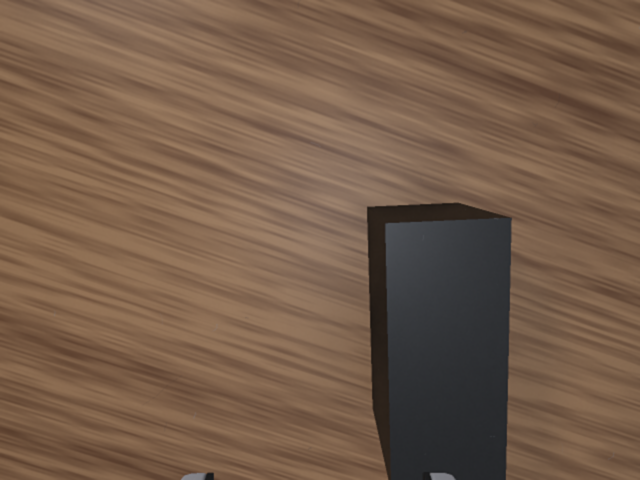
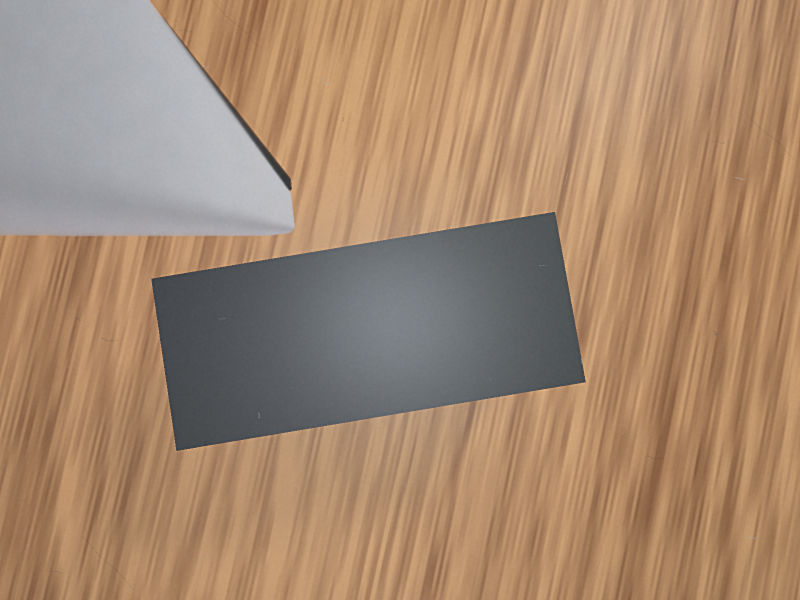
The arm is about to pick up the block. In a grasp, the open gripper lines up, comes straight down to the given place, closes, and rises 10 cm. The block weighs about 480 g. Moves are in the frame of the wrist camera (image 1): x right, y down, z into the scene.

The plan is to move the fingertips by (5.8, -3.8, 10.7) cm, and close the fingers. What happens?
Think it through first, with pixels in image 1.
Open fingertips: (368, 305) and (487, 305)
Their height above the table: 3.5 cm
Way in: clear.
The fingers overlap it by 4.2 cm from their tips.
Width at the pads: 5.3 cm
Once gripped, the pads press on it head-on.
Weight: about 480 g
Center of mass: (428, 331), 1.3 cm horizontally from the middle of where it's gripped
The pads can hold that.
Answer: It's held firmly, and lifts cleanly.
